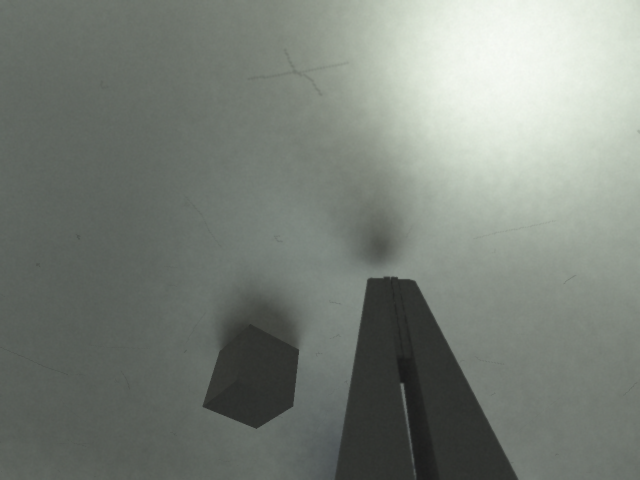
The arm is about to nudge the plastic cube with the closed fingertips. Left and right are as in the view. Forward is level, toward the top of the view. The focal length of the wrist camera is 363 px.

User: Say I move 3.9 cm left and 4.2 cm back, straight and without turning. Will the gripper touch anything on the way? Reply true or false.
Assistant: true

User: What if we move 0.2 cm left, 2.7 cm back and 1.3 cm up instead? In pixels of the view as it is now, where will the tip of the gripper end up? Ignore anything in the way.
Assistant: (376, 389)

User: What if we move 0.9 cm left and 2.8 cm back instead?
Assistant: (349, 351)

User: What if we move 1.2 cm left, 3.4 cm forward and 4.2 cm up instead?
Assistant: (357, 336)

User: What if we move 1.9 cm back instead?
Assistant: (380, 334)
